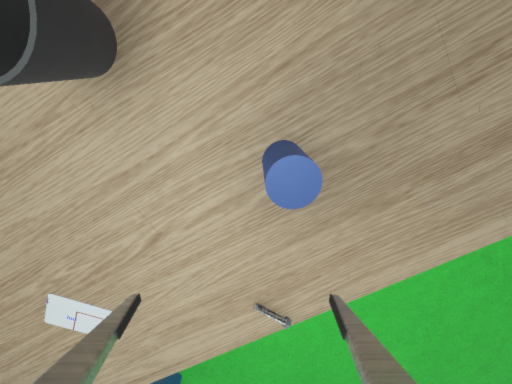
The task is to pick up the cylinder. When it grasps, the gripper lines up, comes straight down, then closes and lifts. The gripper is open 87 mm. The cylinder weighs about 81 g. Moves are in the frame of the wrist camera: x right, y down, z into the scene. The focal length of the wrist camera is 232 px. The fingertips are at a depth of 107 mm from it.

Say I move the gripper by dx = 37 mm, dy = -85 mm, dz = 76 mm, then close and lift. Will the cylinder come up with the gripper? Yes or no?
No

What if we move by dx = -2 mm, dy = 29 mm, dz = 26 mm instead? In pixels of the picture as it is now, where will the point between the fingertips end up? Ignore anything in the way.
(236, 326)

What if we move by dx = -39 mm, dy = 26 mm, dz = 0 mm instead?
(150, 353)

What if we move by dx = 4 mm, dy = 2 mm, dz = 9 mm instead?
(244, 292)

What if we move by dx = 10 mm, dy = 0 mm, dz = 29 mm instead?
(257, 274)

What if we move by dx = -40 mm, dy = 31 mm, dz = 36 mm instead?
(175, 320)

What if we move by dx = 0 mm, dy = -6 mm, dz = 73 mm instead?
(243, 247)

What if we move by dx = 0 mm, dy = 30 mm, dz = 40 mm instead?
(241, 315)

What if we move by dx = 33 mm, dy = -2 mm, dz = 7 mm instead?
(303, 287)
